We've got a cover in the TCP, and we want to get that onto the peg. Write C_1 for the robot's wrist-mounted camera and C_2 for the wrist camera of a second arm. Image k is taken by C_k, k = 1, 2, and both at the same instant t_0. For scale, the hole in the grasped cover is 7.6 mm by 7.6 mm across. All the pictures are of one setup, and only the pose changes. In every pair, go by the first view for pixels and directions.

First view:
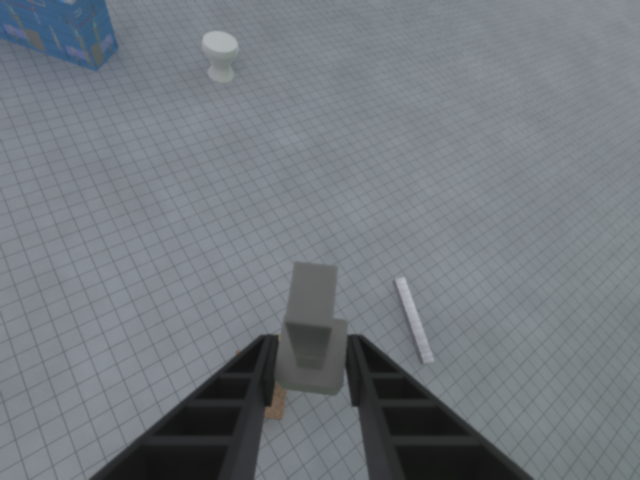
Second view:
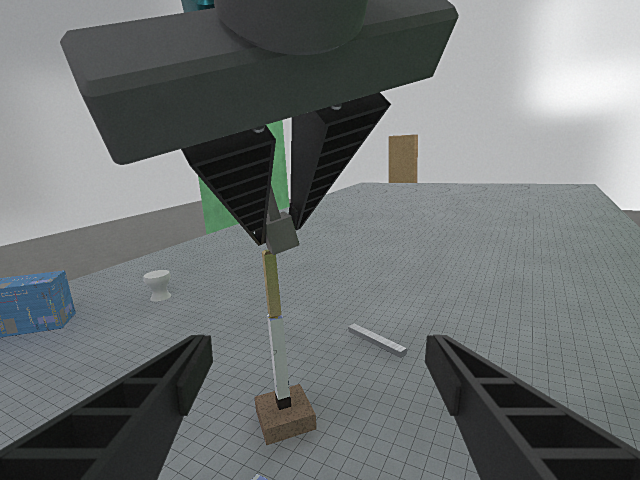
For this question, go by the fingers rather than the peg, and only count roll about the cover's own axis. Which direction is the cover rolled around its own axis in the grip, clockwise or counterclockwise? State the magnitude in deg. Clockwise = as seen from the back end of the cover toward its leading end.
7 degrees clockwise
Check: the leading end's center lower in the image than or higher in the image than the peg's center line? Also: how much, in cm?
0.50 cm lower
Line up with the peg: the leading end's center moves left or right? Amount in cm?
0.81 cm left

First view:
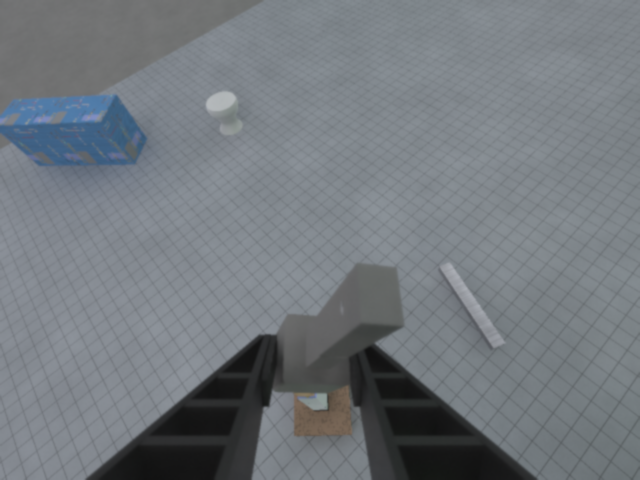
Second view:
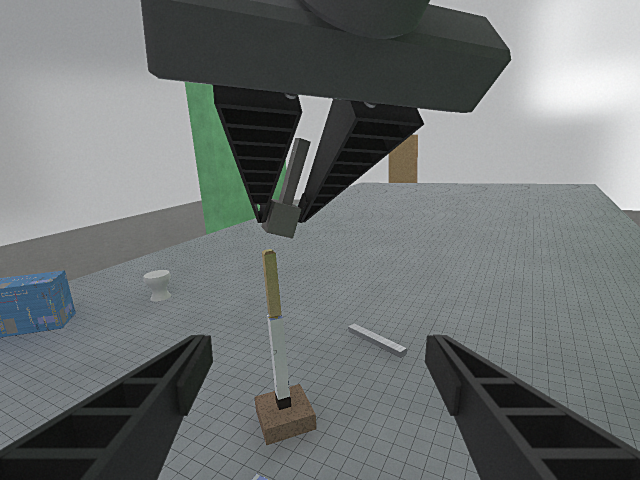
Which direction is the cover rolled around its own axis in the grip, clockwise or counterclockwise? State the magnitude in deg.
0 degrees
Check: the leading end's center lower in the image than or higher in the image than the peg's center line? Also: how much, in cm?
0.00 cm
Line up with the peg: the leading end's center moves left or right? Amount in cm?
0.62 cm left

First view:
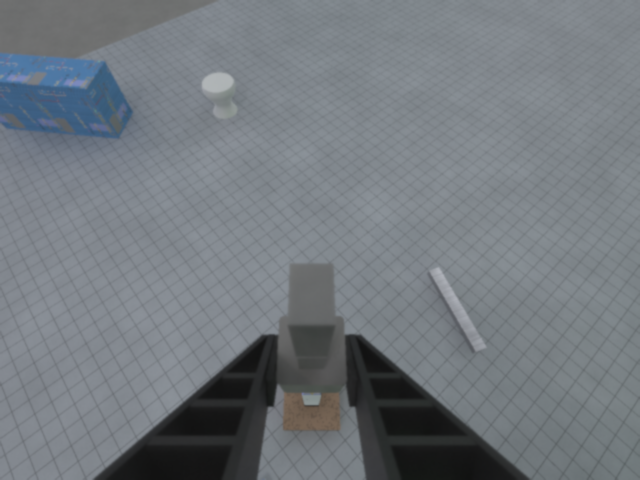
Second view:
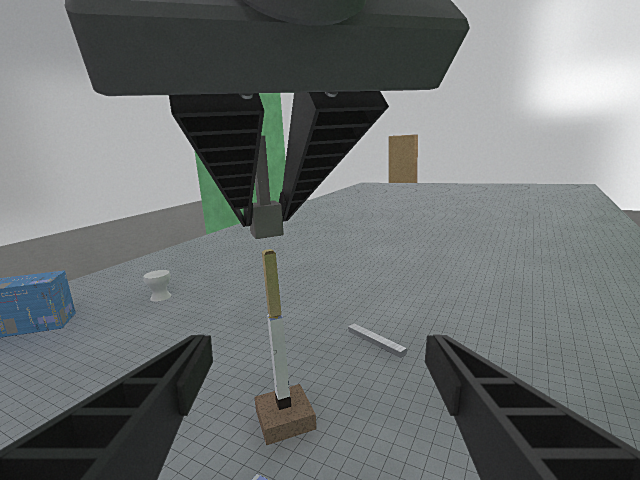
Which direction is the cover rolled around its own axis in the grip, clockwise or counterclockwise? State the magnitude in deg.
0 degrees
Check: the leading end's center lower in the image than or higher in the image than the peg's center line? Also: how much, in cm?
0.00 cm
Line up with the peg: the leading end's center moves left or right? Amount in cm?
0.00 cm

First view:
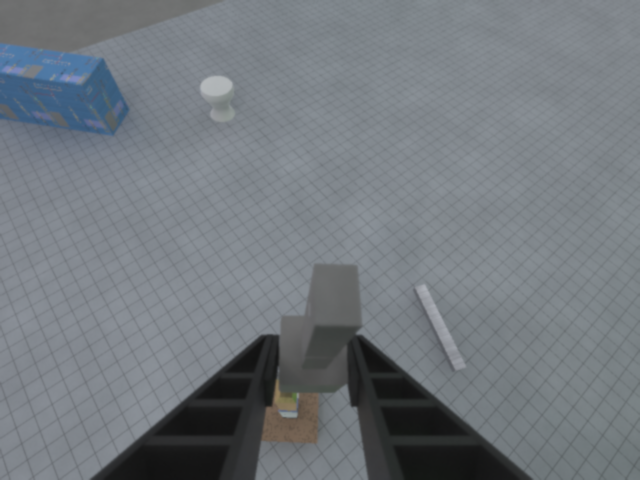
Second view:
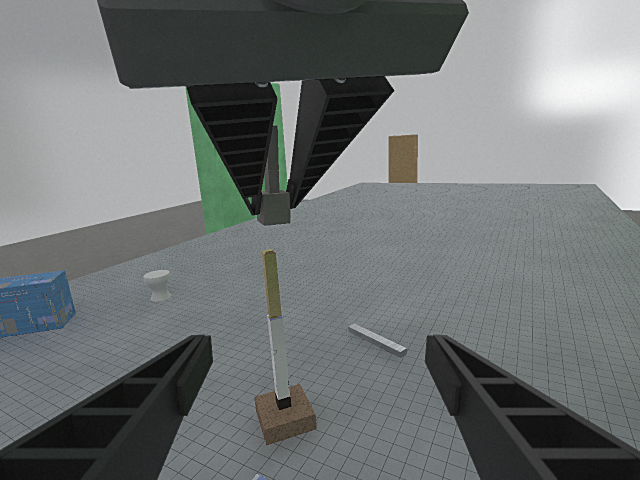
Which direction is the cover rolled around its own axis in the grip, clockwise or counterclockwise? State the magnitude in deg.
0 degrees
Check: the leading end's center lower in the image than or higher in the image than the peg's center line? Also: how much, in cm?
0.66 cm higher
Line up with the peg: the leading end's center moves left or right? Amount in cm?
0.68 cm left

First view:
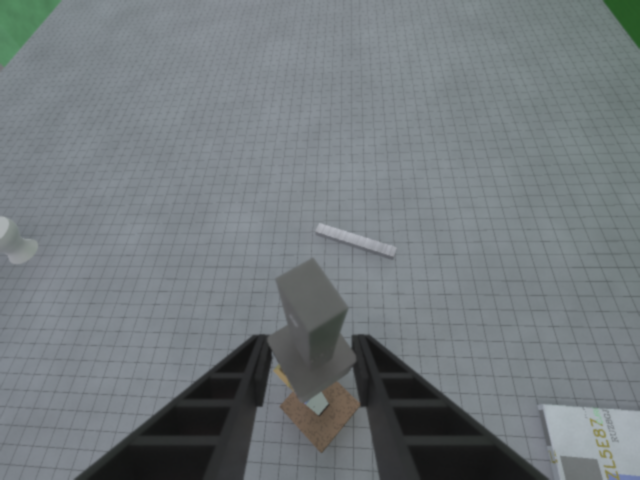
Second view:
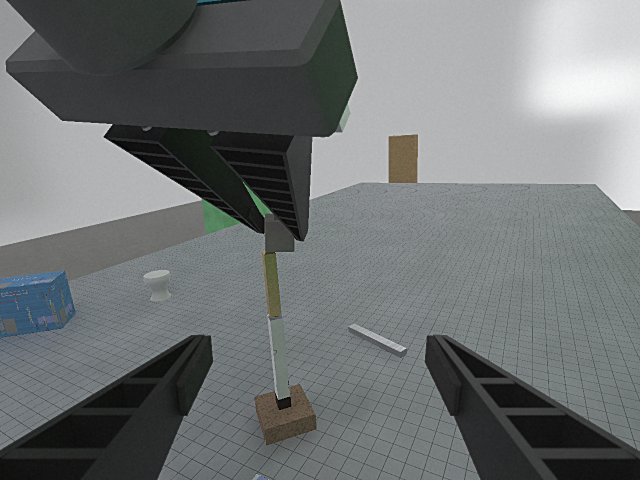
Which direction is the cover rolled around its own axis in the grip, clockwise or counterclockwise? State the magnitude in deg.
32 degrees counterclockwise
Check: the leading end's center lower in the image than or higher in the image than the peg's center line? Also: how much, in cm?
0.14 cm higher
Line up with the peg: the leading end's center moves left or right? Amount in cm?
0.76 cm left
